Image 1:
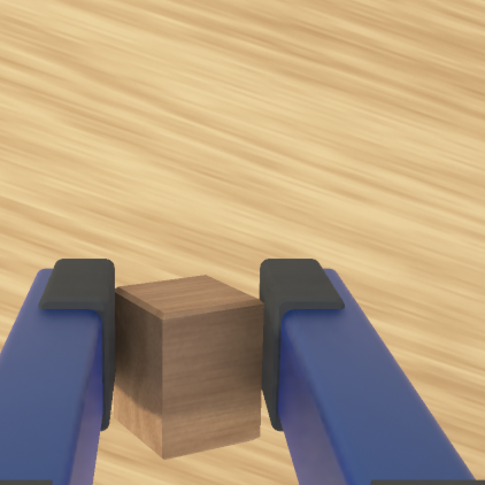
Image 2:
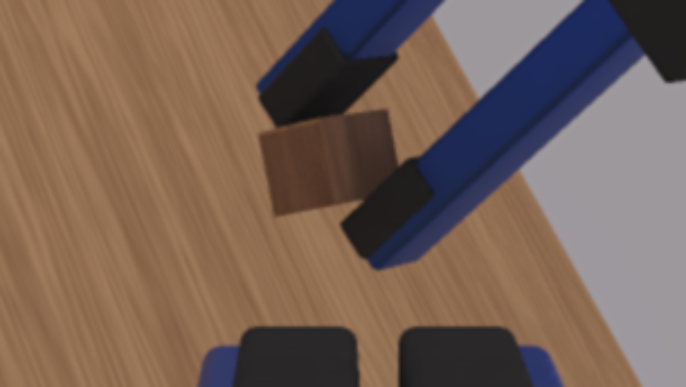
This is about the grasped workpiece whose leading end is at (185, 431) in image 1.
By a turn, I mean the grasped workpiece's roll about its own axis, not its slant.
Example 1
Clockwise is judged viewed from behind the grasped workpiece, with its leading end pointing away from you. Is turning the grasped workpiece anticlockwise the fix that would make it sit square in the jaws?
no
